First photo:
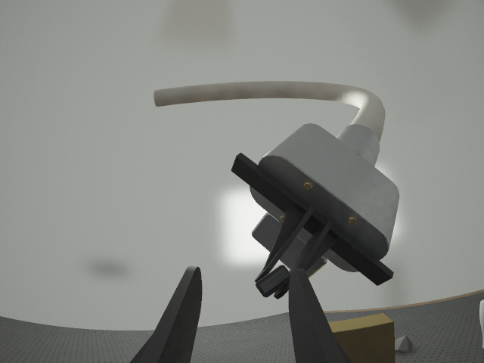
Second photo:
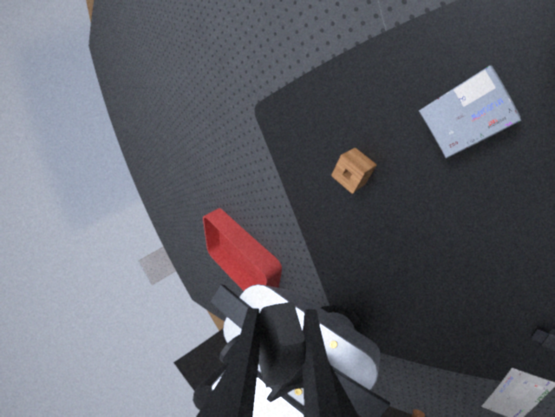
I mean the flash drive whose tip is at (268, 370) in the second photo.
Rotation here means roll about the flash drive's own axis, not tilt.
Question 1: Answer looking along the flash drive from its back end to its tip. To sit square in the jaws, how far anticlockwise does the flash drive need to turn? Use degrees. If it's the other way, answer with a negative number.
-14.8
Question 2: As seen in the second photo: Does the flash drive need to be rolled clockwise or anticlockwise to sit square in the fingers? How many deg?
Clockwise, 14.8 degrees
